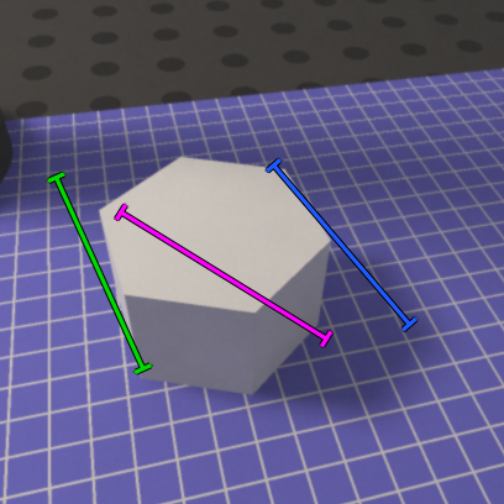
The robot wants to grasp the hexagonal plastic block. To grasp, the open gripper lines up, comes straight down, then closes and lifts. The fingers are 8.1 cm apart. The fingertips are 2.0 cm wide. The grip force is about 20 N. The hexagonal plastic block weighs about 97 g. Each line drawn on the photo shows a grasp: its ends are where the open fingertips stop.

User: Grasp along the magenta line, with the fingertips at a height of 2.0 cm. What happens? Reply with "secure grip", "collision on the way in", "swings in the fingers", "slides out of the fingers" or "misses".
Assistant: secure grip
